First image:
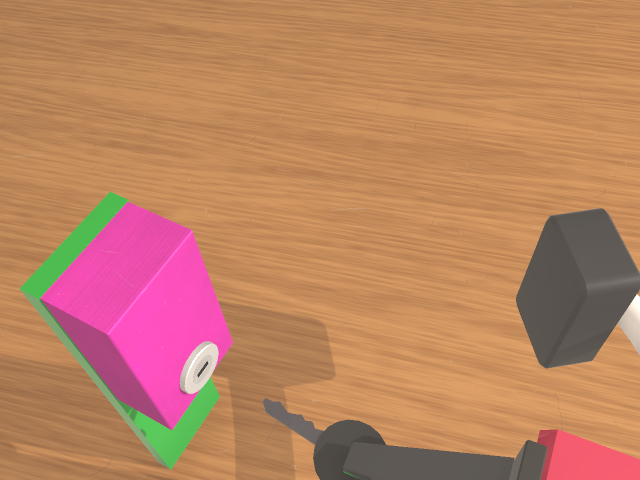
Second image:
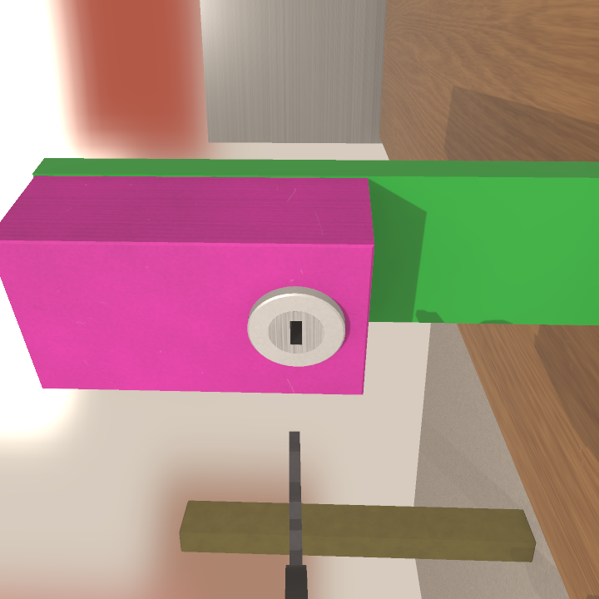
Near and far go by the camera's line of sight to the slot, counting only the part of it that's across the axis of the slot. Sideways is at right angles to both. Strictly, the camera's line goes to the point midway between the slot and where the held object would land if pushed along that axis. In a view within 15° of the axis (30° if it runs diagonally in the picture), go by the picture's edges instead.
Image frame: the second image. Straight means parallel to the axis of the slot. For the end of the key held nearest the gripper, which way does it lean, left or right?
right

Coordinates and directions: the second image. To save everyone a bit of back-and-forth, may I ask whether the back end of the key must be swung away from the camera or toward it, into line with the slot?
Toward

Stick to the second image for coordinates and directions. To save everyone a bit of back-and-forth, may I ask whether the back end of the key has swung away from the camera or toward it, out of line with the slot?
Away

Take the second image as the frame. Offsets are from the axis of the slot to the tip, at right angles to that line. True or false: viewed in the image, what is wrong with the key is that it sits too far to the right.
True

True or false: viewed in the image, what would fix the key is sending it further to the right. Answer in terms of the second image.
False
